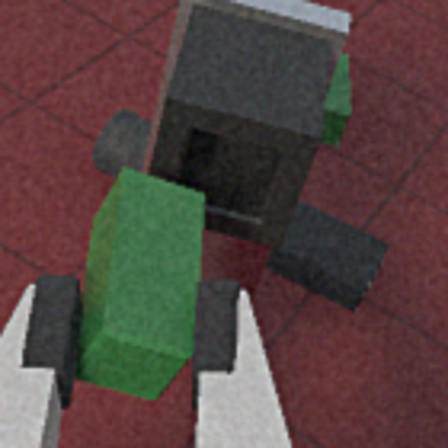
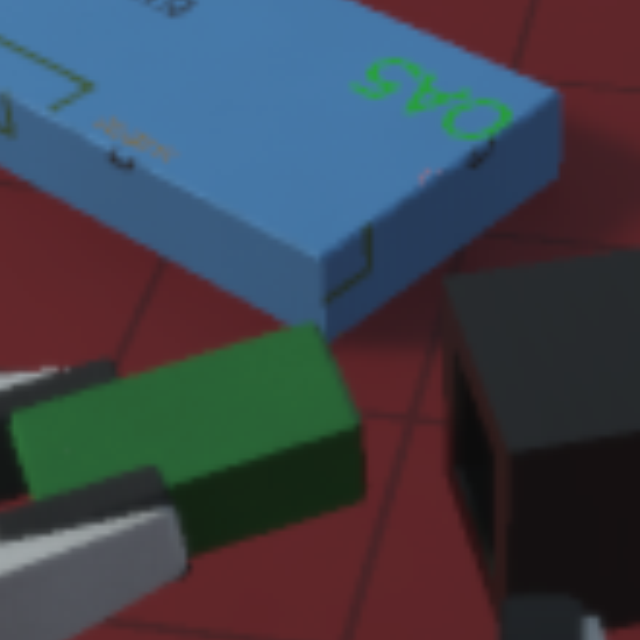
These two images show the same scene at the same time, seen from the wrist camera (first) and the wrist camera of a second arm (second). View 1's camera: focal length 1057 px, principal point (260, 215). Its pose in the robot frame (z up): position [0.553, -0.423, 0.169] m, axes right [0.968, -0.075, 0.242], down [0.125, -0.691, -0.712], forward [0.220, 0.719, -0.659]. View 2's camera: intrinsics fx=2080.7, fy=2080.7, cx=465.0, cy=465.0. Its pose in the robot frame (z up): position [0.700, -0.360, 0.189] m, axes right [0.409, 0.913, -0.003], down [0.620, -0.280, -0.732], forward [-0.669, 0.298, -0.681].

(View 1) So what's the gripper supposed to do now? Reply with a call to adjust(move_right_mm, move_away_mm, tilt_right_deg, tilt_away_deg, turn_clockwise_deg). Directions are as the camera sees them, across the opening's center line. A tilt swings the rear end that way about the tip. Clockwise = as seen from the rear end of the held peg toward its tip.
adjust(10.0, -0.4, -7, -5, -13)
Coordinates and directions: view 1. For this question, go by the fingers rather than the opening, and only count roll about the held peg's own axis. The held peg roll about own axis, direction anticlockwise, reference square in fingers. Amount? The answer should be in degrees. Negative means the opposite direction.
-25
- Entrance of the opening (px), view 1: (226, 177)
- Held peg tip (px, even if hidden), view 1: (148, 203)
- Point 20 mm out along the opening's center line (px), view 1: (207, 270)
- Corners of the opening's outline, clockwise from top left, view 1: (191, 130), (282, 154), (259, 221), (173, 198)
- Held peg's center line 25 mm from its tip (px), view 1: (133, 349)
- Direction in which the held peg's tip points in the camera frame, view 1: [0.01, -0.74, 0.67]
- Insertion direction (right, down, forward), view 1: [0.10, -0.66, 0.75]
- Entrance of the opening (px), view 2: (473, 463)
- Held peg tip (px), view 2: (345, 409)
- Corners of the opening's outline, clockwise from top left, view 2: (454, 351), (493, 456), (492, 574), (455, 468)
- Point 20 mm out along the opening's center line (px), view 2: (241, 501)
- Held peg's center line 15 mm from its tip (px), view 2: (182, 461)
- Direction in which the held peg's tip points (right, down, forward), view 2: [0.93, -0.31, 0.19]
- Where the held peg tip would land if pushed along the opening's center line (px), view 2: (446, 393)
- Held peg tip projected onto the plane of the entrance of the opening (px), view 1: (160, 162)
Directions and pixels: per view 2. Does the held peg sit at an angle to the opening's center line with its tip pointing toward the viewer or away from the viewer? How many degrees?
Away, 2 deg
